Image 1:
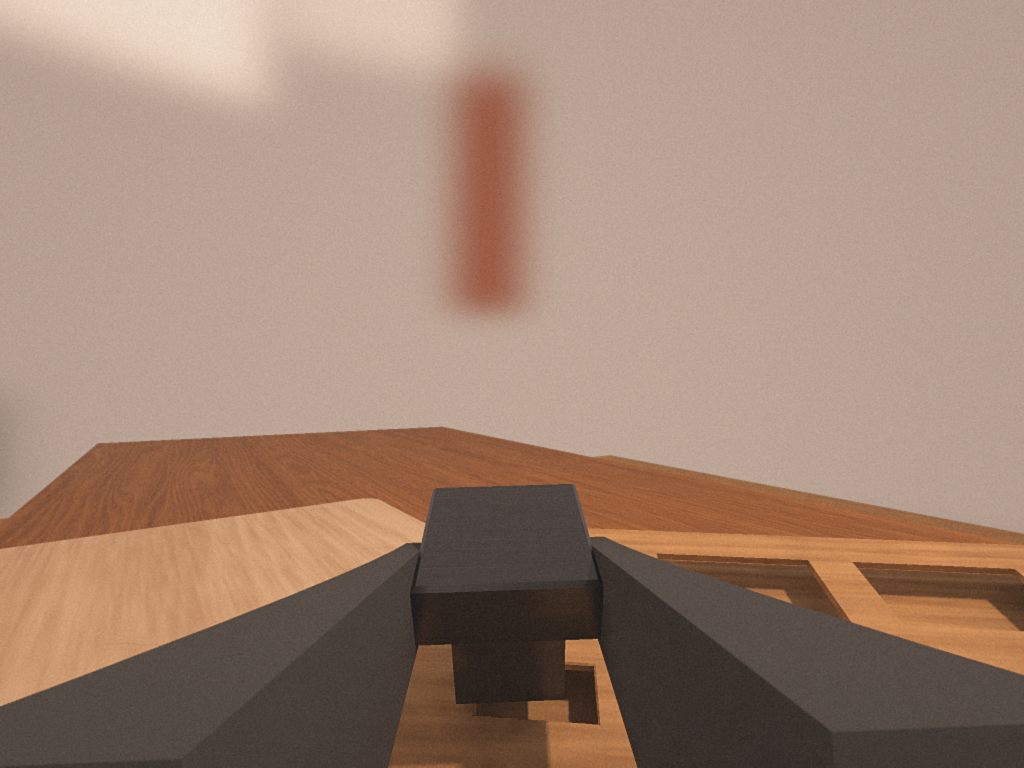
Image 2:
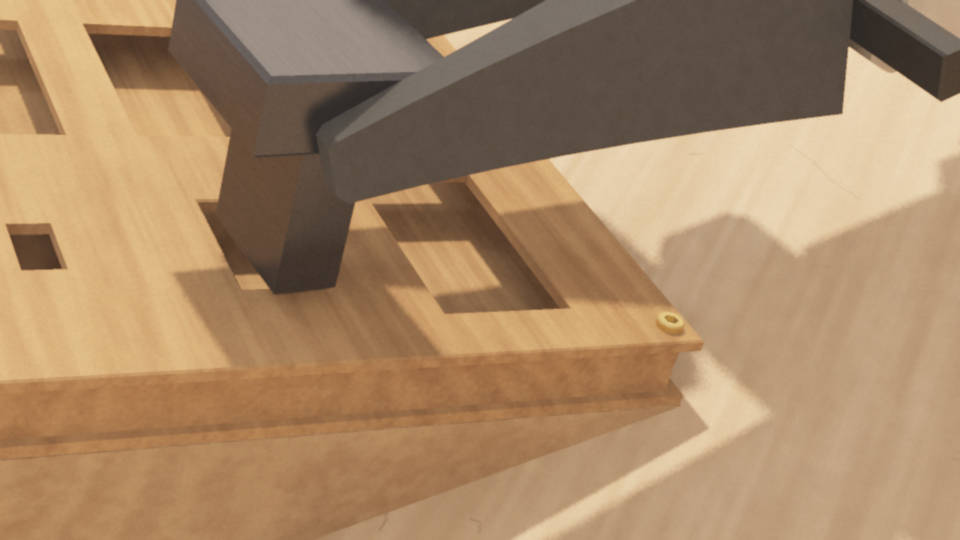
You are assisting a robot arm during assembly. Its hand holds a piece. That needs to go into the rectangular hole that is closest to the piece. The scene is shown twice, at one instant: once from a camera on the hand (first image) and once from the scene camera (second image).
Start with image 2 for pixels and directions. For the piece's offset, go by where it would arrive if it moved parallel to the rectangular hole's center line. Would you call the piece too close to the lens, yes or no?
Yes
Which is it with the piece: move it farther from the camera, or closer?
Move it farther from the camera, 6.6 mm.
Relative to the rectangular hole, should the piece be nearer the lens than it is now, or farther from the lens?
Farther
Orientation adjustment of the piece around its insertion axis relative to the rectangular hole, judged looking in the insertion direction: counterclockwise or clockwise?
clockwise
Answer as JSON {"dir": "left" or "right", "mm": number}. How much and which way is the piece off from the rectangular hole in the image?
{"dir": "right", "mm": 3.0}
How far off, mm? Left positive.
-3.0 mm
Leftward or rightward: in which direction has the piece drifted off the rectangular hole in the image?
Rightward
